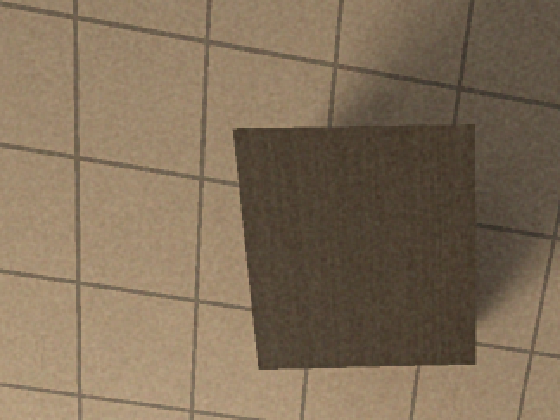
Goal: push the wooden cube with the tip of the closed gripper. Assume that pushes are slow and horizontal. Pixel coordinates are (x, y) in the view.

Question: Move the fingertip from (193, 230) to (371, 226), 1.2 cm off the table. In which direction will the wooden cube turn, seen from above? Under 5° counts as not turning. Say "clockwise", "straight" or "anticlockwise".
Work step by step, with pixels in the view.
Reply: In the view, it goes mostly right.
The center of mass is at (371, 258). Projected to the push's height, it's at (376, 260).
The push's line passes above the center of mass.
Pushing right, above the center of mass, turns it clockwise.
Answer: clockwise
